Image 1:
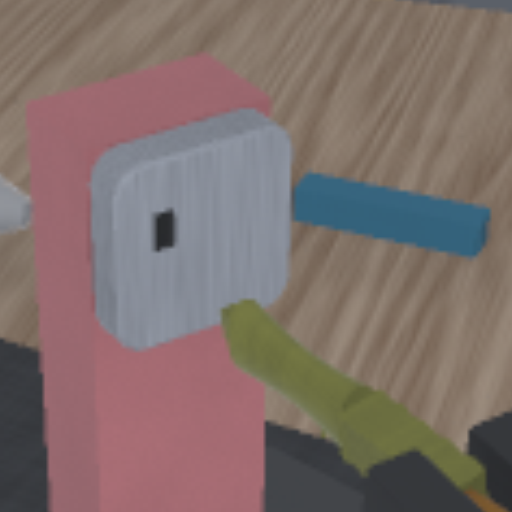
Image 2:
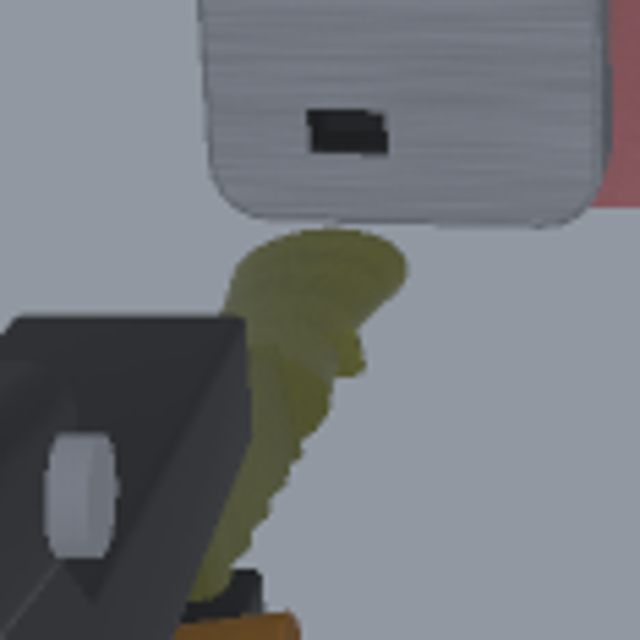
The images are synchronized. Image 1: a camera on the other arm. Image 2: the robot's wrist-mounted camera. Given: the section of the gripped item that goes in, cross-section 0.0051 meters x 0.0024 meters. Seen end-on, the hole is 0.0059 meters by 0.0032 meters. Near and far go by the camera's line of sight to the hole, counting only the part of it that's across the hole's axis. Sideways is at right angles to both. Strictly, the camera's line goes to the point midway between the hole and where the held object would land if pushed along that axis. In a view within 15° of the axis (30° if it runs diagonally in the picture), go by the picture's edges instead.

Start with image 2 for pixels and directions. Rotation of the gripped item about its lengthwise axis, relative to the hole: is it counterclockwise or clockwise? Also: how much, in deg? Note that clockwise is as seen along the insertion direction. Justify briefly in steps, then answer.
Across its tip, its midline runs from (299, 259) to (367, 249)
Matched to the hole, that would run from (299, 253) to (368, 255)
So it's rolled about 10° counterclockwise
=> 10 deg counterclockwise

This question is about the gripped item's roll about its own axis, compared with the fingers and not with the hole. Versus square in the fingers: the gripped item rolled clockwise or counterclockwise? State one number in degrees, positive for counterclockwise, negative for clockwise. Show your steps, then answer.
Across its tip, its midline runs from (299, 259) to (367, 249)
Square in the fingers, that would run from (299, 253) to (368, 255)
So it's rolled about 10° counterclockwise
=> 10

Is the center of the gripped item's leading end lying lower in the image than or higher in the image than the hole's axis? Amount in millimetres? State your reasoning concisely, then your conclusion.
Tip at (333, 254), hole at (347, 132)
Gap along the axis ≈ 21.2 mm
Pushed straight in, it lands at (390, 159)
Its miss has a component of 26.4 px down in the image
Scale that way ≈ 11.79 px/mm
Offset = 26.4 / 11.79 = 2.2 mm
=> 2.2 mm lower

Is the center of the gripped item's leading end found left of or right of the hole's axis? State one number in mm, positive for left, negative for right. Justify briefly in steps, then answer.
Tip at (333, 254), hole at (347, 132)
Gap along the axis ≈ 21.2 mm
Pushed straight in, it lands at (390, 159)
Its miss has a component of 42.2 px right
Scale that way ≈ 12.29 px/mm
Offset = 42.2 / 12.29 = 3.4 mm
=> -3.4
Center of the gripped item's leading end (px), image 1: (228, 320)
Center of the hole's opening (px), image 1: (164, 230)
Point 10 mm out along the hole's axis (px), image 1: (199, 260)
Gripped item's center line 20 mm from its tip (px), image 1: (314, 387)
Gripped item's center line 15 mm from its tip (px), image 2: (286, 325)
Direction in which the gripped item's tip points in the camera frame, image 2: [0.07, -0.28, 0.96]
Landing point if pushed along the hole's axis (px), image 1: (151, 254)

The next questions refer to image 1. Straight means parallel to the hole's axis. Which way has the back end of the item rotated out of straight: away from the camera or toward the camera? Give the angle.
Away from the camera, 2°

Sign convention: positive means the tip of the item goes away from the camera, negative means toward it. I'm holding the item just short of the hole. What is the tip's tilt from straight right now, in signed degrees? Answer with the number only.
-2
